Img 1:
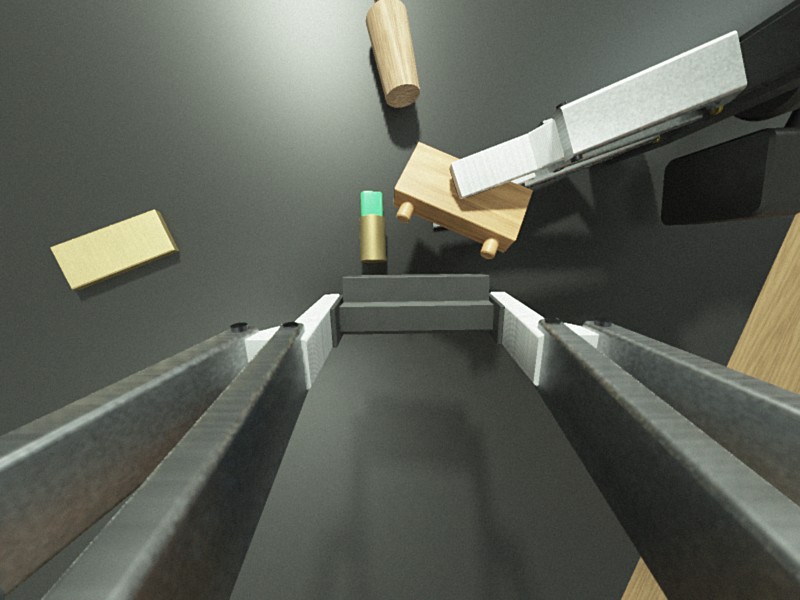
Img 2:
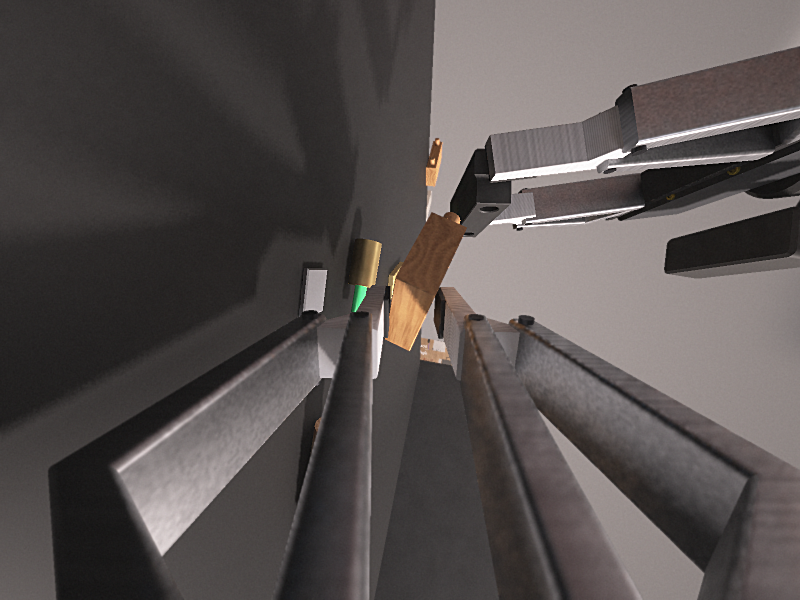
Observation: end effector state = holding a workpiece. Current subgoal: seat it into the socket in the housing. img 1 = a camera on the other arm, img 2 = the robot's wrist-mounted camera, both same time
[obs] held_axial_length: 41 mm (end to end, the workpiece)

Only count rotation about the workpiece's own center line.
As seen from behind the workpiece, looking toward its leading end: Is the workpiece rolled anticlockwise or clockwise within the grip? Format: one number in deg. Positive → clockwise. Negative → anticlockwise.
6

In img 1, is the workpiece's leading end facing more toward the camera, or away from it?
Toward
